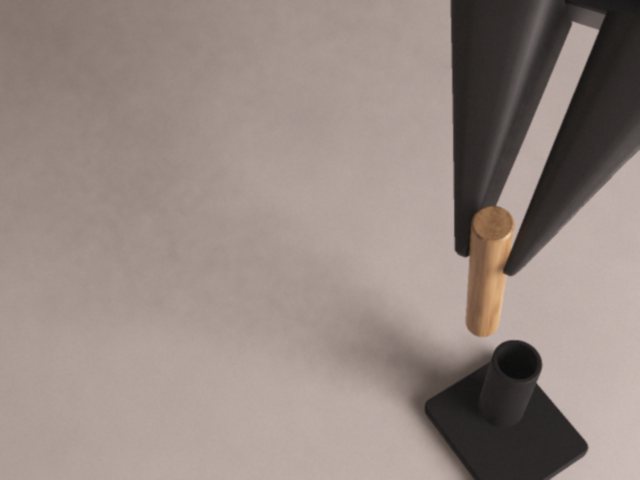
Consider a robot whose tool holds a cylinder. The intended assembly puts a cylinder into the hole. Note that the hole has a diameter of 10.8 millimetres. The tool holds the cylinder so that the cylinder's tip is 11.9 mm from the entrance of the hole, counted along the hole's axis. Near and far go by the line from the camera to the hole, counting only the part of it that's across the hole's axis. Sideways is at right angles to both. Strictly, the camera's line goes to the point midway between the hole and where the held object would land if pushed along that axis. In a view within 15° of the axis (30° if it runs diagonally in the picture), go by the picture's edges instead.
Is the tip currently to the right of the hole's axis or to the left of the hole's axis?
left
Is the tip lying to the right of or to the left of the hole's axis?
left
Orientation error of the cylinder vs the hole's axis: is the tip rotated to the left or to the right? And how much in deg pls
right, 2.4°
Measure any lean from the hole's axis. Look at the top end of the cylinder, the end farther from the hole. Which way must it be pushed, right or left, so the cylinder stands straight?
Right
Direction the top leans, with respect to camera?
Toward the camera.
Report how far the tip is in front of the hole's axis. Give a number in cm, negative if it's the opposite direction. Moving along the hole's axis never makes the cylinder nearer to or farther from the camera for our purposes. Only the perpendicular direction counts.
-0.12
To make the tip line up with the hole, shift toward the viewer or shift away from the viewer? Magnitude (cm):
toward, 0.12 cm
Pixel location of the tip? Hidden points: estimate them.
x=482, y=322
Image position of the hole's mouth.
x=517, y=361
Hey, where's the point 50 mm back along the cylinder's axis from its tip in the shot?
x=491, y=237
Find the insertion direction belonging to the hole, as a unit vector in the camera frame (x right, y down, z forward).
[0.03, 0.57, 0.82]
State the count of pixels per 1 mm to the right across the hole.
3.9
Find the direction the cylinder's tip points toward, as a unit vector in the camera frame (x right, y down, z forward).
[0.14, 0.44, 0.89]
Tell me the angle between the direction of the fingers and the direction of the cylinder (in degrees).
58.4°
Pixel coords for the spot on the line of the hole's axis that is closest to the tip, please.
x=524, y=340
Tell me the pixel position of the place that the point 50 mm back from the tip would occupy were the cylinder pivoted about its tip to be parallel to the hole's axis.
x=512, y=206
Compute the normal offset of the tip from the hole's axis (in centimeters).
1.17 cm
